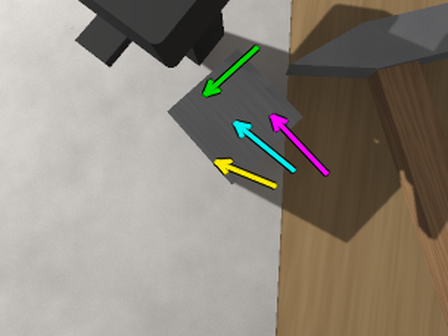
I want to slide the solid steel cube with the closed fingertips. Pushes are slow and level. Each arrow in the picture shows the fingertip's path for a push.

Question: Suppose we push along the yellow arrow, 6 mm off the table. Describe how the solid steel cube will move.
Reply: It slides, and turns clockwise by about 30° (seen from above).
